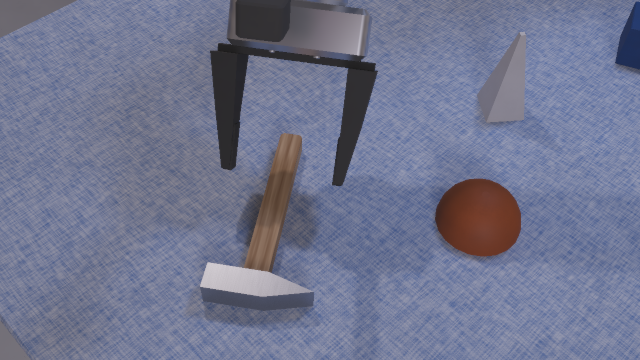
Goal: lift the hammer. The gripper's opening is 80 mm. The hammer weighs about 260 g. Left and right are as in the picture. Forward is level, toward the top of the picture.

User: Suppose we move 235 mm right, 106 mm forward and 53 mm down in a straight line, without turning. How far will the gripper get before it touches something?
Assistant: About 142 mm
